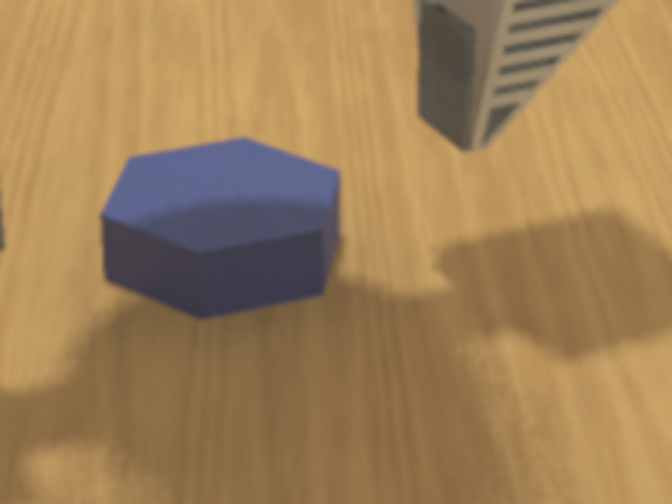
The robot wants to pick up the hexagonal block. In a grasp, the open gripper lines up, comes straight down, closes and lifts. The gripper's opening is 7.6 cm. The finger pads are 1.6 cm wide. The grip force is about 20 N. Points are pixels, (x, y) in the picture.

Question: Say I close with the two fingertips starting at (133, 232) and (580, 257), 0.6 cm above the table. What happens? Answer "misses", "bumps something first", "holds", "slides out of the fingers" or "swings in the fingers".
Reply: bumps something first
